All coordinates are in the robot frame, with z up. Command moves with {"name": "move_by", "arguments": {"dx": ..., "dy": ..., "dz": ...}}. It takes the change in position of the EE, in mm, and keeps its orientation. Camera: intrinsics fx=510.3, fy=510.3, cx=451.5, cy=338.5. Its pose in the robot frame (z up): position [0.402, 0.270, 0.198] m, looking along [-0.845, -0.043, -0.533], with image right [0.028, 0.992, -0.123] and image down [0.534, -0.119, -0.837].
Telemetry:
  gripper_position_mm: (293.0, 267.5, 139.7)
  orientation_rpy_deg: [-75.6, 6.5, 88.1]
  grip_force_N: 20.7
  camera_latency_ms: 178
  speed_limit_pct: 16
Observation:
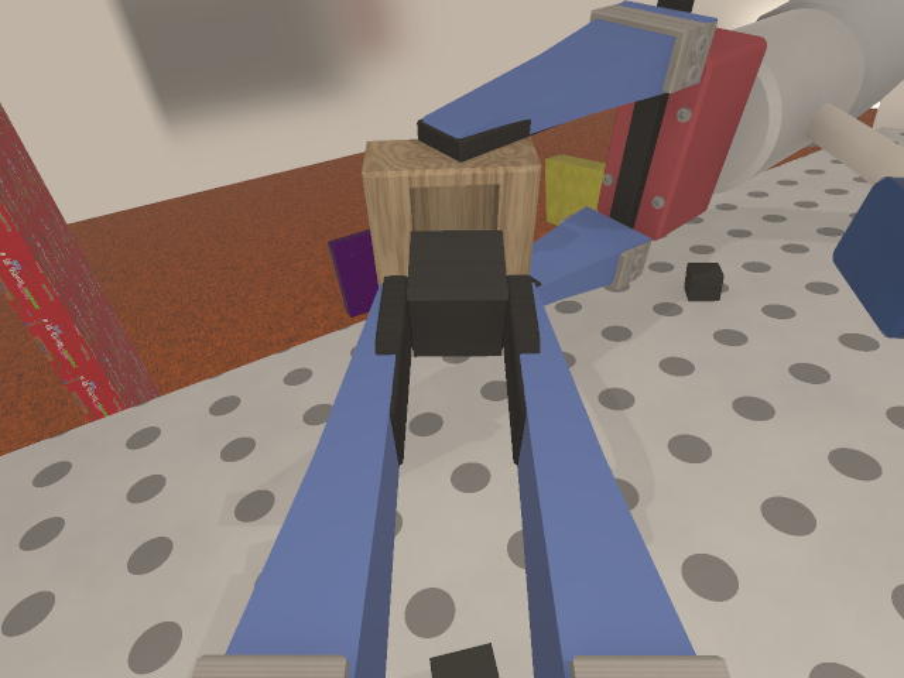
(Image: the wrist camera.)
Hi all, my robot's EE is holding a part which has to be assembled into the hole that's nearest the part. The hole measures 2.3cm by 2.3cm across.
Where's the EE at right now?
(293.0, 267.5, 139.7)
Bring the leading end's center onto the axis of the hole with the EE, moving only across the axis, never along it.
{"name": "move_by", "arguments": {"dx": 0.9, "dy": 0.7, "dz": 4.4}}
